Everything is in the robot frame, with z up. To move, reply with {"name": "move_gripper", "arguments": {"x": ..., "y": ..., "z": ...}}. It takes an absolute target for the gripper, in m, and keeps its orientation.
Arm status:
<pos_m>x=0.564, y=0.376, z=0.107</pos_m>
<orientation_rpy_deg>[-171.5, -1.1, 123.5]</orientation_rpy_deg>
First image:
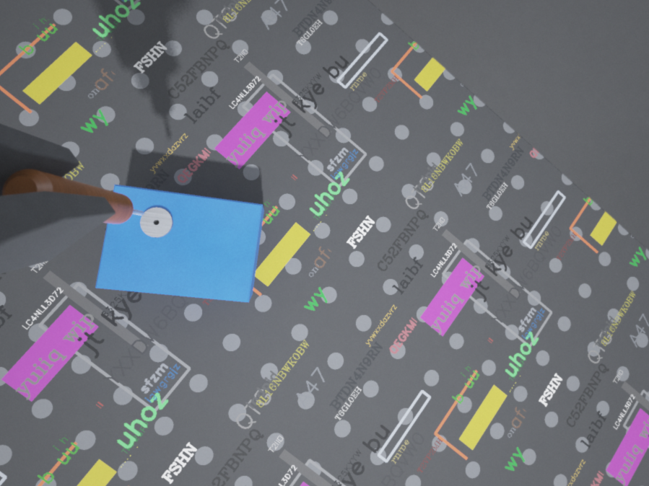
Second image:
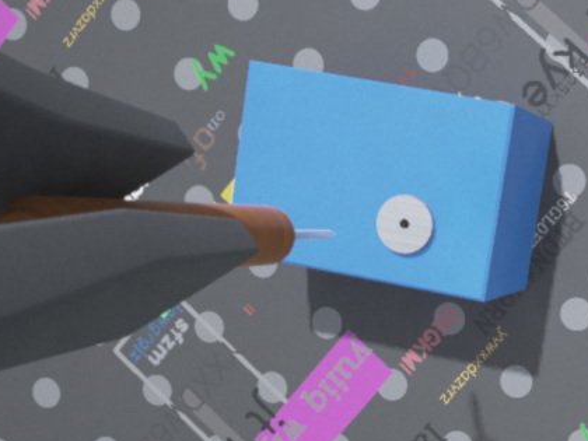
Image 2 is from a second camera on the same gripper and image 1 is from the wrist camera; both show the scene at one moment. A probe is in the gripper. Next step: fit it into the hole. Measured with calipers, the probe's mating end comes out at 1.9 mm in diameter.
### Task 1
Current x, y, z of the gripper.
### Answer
x=0.564, y=0.376, z=0.107
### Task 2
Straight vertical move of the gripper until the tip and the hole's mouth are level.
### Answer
{"name": "move_gripper", "arguments": {"x": 0.564, "y": 0.376, "z": 0.083}}
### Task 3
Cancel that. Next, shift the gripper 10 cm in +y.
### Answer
{"name": "move_gripper", "arguments": {"x": 0.564, "y": 0.476, "z": 0.107}}
